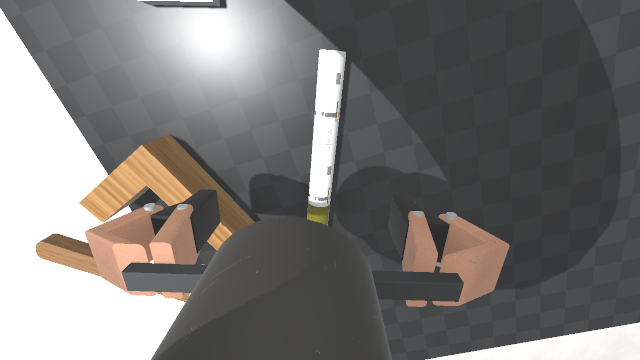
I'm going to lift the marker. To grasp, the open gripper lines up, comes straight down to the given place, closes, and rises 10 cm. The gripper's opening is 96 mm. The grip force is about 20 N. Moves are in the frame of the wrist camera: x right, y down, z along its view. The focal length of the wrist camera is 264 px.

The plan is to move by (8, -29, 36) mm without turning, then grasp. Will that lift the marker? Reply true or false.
true

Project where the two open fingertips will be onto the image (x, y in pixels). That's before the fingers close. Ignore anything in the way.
(250, 159) and (387, 163)

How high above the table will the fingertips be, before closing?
6 mm

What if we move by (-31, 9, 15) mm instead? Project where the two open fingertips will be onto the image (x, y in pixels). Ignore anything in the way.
(178, 218) and (333, 222)

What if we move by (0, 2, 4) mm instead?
(221, 209) and (388, 214)

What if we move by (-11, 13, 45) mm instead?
(227, 218) and (358, 222)

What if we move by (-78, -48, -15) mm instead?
(52, 113) and (241, 118)
